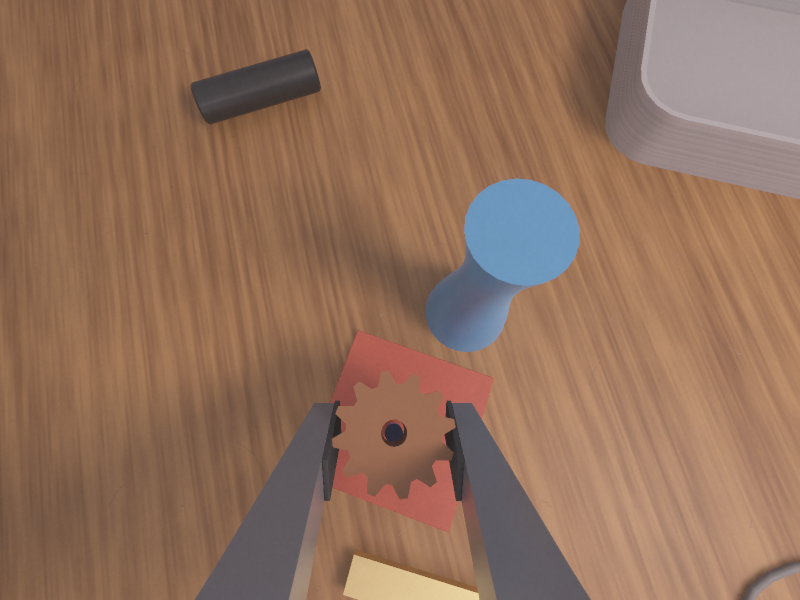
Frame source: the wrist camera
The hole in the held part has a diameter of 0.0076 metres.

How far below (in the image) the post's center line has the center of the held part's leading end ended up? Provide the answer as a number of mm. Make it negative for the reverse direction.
-1.3
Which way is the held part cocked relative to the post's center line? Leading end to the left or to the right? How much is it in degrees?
Left, 1°
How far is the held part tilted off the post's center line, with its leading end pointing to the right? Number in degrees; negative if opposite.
-1
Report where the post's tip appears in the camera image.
(393, 433)
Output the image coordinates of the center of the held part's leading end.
(392, 429)
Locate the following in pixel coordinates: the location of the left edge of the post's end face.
(384, 433)
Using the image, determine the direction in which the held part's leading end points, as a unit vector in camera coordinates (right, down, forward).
[-0.03, 0.23, 0.97]
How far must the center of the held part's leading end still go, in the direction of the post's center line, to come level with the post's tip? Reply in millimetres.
Hard to tell when looking along the axis: about 0 to 17 mm. A side view would help.
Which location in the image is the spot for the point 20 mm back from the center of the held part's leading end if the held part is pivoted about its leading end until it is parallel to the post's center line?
(392, 431)
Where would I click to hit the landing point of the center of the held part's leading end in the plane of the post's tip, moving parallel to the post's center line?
(392, 429)
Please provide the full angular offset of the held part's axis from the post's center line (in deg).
2°
